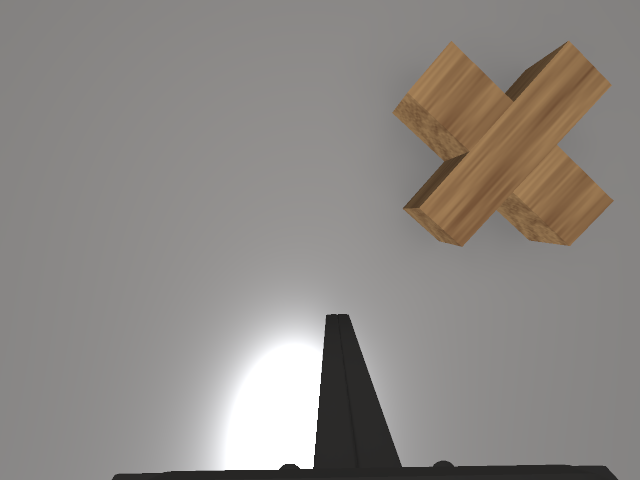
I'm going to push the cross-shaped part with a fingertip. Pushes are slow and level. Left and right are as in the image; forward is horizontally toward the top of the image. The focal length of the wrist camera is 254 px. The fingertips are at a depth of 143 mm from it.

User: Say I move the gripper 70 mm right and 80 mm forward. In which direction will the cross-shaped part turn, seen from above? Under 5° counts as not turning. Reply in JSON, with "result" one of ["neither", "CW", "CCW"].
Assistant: {"result": "neither"}

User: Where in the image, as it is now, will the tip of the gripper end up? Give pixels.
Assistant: (469, 171)

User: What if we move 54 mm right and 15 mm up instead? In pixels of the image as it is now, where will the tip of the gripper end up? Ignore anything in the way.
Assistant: (447, 329)

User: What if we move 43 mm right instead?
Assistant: (414, 317)

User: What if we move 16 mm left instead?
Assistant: (308, 317)
